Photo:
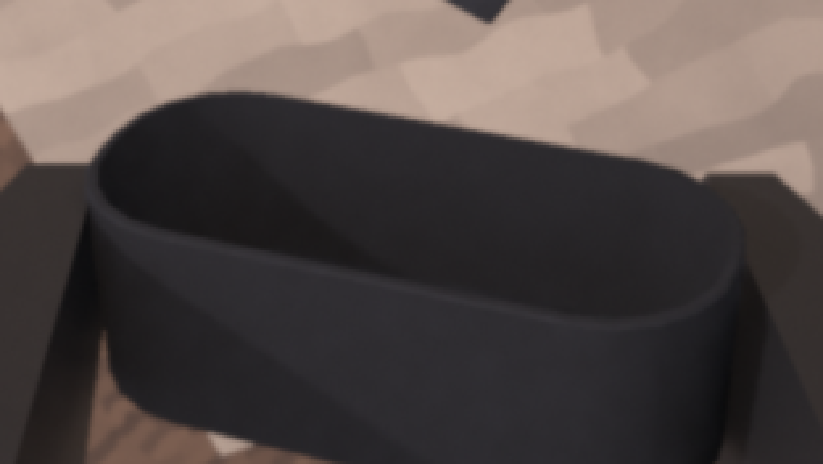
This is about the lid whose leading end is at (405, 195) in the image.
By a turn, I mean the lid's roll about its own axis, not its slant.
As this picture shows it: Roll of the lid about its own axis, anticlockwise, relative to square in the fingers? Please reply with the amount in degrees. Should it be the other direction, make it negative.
-22
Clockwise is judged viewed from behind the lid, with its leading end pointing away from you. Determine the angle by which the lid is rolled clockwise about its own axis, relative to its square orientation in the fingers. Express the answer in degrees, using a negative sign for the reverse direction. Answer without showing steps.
-22
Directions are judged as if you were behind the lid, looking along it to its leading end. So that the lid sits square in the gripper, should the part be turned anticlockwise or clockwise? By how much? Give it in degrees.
22° clockwise
